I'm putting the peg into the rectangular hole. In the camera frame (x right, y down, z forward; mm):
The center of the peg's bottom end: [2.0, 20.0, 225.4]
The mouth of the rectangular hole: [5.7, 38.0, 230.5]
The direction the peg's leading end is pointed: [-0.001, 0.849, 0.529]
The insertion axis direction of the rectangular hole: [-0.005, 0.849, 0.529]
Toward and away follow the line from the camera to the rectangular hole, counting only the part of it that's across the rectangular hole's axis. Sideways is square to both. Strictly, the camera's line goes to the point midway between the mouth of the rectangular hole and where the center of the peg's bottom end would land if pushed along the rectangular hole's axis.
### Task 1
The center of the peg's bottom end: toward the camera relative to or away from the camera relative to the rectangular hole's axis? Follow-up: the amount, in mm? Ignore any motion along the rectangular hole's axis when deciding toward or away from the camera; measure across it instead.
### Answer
5.2 mm away

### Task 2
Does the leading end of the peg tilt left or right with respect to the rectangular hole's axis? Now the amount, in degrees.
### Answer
0 degrees

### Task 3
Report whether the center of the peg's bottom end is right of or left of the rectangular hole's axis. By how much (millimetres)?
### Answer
3.9 mm left

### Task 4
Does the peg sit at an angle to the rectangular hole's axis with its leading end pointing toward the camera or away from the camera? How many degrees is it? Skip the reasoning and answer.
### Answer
0 degrees
